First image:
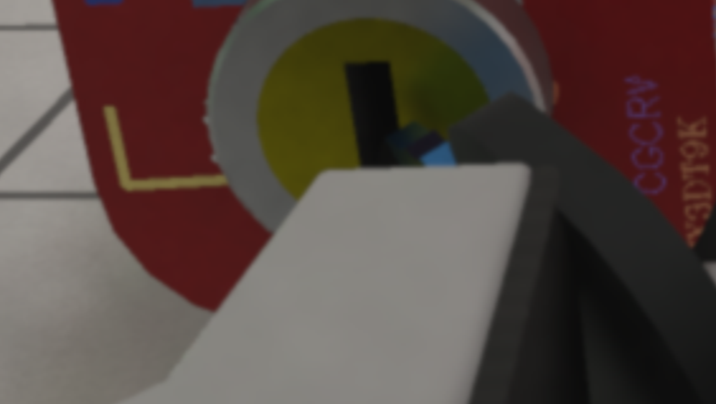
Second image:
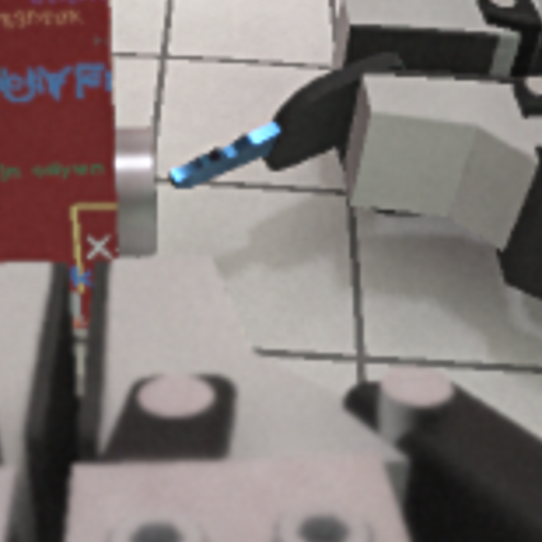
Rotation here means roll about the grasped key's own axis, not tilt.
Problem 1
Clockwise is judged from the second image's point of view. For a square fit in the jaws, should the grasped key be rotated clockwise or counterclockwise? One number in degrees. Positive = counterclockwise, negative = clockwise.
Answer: 18.8
